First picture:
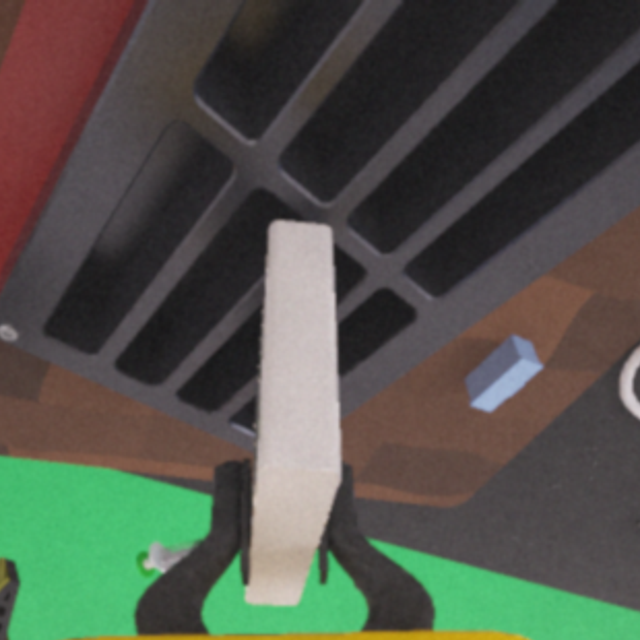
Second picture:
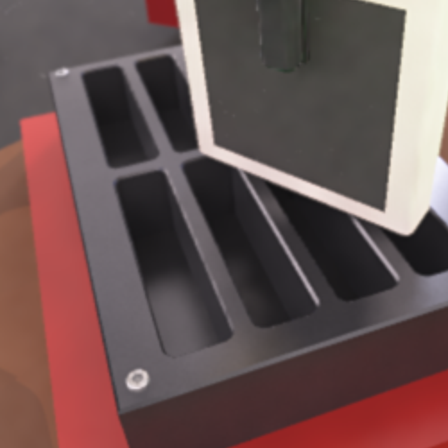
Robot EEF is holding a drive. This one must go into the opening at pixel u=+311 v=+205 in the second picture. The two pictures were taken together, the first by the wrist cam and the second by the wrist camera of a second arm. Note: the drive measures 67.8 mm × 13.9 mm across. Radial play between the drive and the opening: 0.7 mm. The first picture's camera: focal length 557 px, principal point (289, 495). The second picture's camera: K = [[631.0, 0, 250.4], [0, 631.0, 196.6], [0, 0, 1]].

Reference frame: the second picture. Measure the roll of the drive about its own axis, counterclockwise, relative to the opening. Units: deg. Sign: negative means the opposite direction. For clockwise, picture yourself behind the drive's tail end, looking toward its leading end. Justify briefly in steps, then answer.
Across its leading end, its midline runs from (211, 138) to (420, 220)
Matched to the opening, that would run from (264, 111) to (362, 260)
So it's rolled about 35° counterclockwise
So: 35

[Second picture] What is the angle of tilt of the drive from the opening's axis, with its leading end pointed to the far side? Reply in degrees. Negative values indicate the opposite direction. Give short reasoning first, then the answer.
Leading end at (306, 175)
30 mm back along its center line: (305, 84)
If it were straight, that would be at (306, 80)
The difference has a component of 4.4 px to the near side
At about 1.96 px/mm, that's 4.4 / 1.96 = 2.2 mm
Its tail end leans asin(2.2 / 30) = 4° that way, so its leading end points to the far side
So: 4

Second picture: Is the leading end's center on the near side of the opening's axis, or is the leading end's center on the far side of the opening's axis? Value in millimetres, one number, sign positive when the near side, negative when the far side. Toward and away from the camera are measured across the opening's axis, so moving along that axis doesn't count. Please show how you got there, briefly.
The second picture: leading end at (306, 175), opening at (311, 205)
The first picture: leading end at (287, 336), opening at (261, 342)
Let g be the gap along the axis, d the offset away from the second picture's camera, and s the offset to the right in the second picture
s ≈ -1.3 mm
In the second picture it looks 8.3 mm out along the axis: 0.77 g + 0.64 d = 8.3
In the first picture it looks 7.2 mm across the axis (right is positive): 0.9 d + 0.44 s = 7.2
Solving: g = 3.6 mm, d = 8.6 mm
So: -8.6

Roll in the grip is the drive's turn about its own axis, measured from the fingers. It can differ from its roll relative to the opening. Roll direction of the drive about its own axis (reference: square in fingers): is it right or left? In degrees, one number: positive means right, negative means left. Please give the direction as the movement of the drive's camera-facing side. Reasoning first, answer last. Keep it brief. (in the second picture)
Across its leading end, its midline runs from (211, 138) to (420, 220)
Square in the fingers, that would run from (205, 144) to (425, 212)
So it's rolled about 6° left
So: -6
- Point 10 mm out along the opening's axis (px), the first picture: (262, 368)
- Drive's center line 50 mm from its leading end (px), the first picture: (283, 495)
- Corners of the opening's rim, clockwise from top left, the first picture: (327, 239), (370, 274), (213, 415), (173, 396)
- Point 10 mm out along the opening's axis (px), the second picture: (311, 176)
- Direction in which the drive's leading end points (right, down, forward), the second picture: [0.07, 0.73, 0.68]
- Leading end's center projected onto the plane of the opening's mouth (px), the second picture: (307, 186)
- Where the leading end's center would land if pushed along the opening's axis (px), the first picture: (286, 327)

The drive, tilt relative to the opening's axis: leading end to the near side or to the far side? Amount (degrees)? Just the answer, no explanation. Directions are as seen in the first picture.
Near side, 2°

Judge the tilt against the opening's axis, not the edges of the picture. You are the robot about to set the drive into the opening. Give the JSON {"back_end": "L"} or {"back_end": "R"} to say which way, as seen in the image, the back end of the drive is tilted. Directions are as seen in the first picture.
{"back_end": "L"}

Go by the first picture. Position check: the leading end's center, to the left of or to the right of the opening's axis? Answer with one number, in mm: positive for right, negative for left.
7.4

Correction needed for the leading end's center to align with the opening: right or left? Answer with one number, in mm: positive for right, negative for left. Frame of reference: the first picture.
-7.4
